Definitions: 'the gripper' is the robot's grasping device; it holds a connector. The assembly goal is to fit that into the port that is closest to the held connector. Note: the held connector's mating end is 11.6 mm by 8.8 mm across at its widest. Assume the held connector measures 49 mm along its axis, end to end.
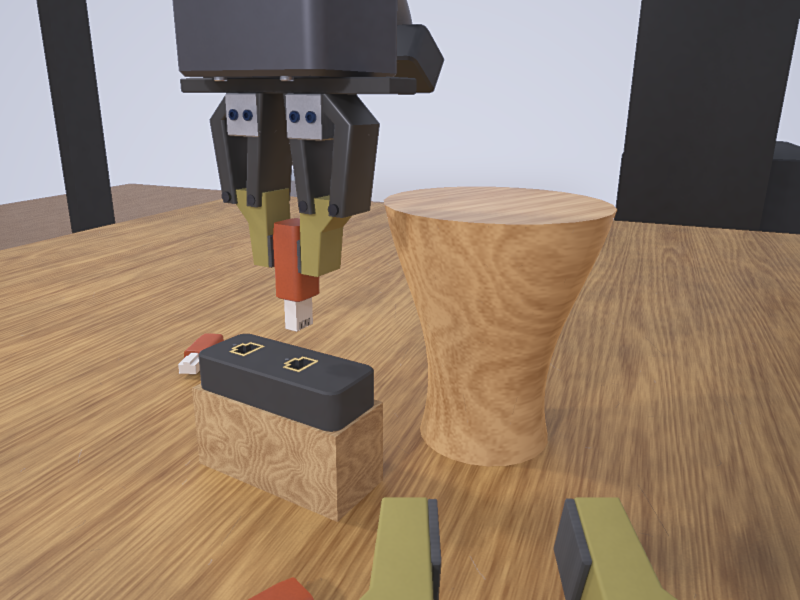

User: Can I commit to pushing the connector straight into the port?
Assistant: Yes. It's lined up and straight, so slide it straight in.
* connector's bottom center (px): (299, 326)
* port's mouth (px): (300, 364)
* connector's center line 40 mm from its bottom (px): (296, 241)
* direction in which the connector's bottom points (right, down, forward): [-0.01, 0.95, 0.31]
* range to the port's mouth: 29.9 cm
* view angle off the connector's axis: 69.6°
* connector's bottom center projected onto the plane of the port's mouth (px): (300, 364)
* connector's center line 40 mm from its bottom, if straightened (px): (295, 241)
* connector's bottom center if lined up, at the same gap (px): (299, 326)
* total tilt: 0.1°
